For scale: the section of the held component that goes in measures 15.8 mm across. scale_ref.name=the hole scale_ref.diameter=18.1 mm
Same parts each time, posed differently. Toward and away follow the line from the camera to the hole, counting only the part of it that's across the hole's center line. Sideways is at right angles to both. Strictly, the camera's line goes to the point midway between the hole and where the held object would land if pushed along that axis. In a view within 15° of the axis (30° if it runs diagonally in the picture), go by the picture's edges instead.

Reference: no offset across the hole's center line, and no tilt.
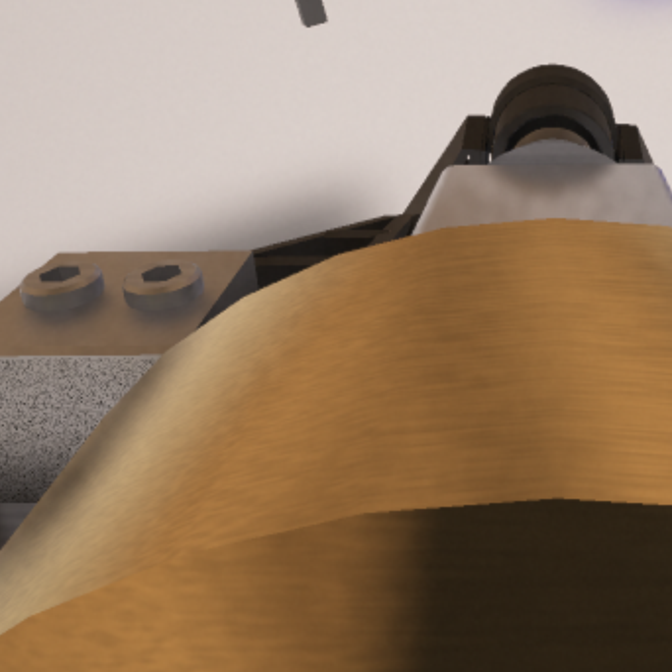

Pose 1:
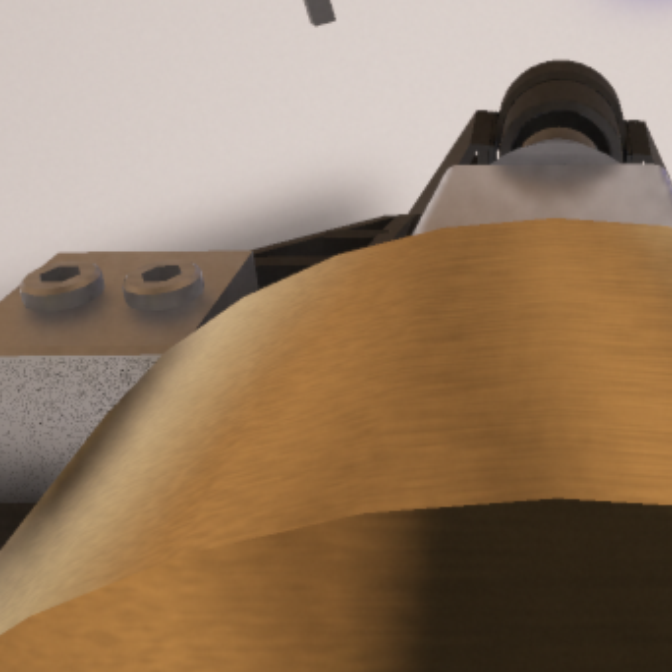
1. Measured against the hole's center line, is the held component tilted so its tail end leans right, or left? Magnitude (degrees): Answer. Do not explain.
0.6 degrees left

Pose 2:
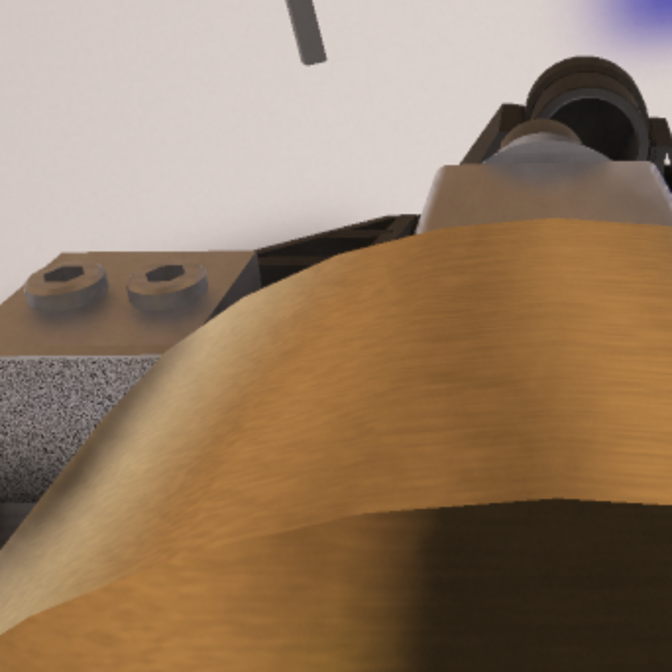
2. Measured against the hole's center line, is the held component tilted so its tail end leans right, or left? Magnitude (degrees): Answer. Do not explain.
1.9 degrees right

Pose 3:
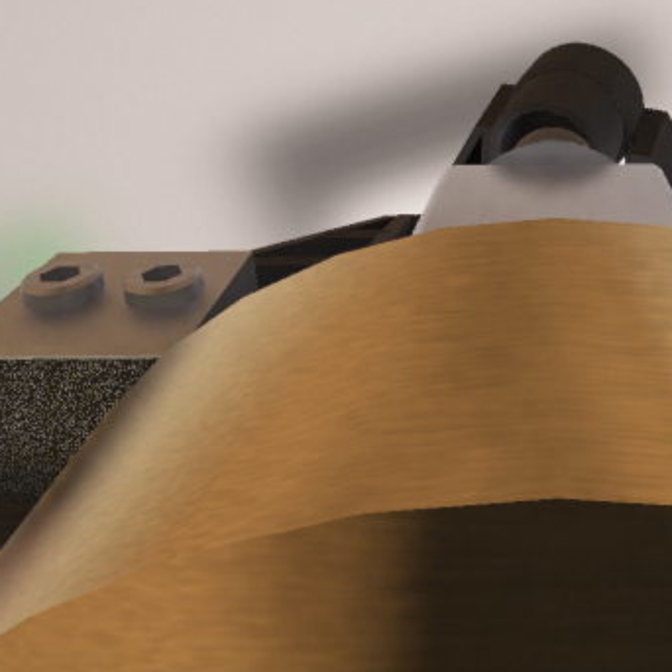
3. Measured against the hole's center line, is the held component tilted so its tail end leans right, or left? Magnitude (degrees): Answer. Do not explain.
10.4 degrees right

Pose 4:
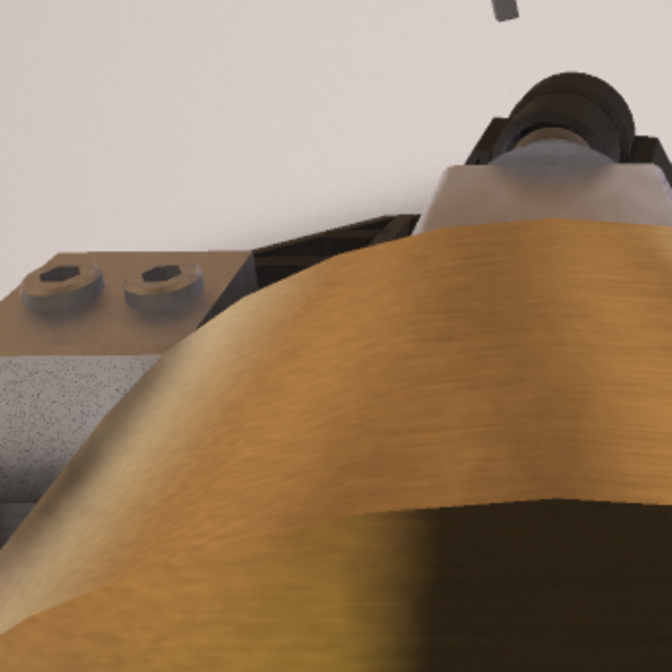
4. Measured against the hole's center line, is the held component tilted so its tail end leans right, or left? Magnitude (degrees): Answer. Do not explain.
12.6 degrees right

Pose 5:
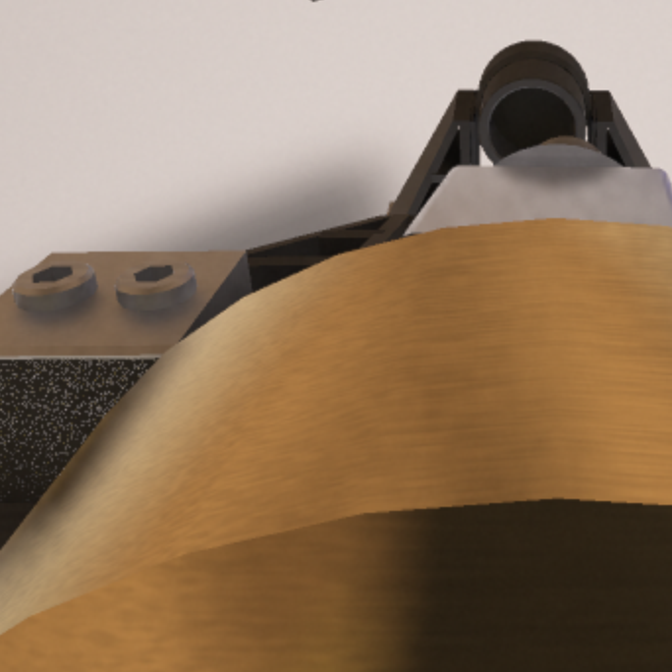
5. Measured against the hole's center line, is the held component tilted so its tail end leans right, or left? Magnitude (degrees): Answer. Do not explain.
3.3 degrees left
